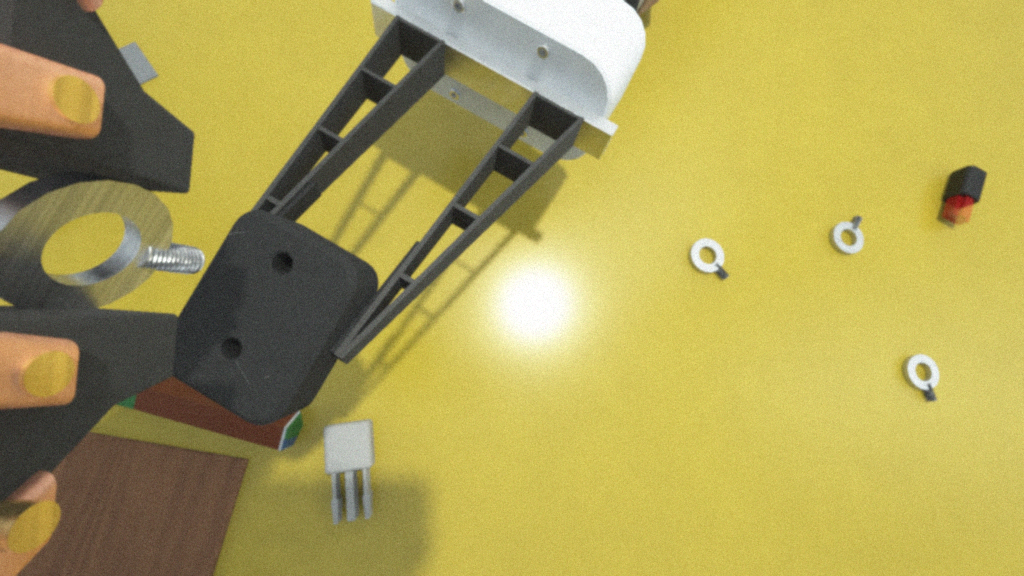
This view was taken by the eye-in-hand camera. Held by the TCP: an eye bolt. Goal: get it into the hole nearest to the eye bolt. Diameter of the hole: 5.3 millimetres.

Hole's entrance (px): (280, 263)
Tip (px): (192, 260)
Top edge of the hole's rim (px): (282, 252)
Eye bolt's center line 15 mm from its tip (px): (103, 246)
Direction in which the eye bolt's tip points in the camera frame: [0.05, 0.07, 1.00]
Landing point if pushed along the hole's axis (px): (287, 273)
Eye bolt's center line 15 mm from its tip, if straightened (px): (106, 249)

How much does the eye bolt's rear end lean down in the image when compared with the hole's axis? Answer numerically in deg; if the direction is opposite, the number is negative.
-1

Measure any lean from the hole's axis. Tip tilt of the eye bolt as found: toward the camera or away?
As found, the tip is tilted 2° toward the camera.

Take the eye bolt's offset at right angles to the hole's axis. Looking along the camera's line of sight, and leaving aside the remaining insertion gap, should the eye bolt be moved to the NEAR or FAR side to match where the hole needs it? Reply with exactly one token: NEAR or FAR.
FAR

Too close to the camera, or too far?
Too close.

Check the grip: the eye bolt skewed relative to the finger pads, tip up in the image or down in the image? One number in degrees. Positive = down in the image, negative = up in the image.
+2
